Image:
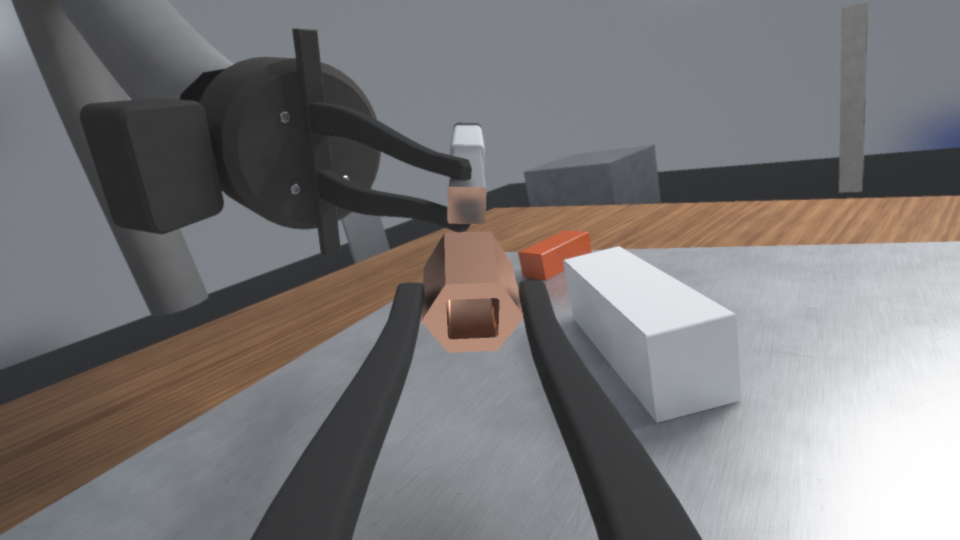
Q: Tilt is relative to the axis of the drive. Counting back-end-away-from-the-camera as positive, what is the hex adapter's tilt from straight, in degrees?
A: 10 degrees

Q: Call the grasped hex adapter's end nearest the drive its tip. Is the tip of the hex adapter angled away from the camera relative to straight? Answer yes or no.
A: no

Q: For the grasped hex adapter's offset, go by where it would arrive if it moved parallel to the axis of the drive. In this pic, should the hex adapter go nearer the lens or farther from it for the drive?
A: Nearer

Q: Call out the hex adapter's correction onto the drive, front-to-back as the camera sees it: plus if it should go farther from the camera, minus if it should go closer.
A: -10.6 mm

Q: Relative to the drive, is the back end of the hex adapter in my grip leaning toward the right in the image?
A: Yes

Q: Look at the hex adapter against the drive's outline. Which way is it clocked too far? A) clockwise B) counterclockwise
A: B

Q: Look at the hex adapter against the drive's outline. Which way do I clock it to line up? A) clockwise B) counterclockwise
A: A

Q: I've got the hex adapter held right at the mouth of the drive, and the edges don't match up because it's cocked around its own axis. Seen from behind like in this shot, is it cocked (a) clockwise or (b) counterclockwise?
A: b
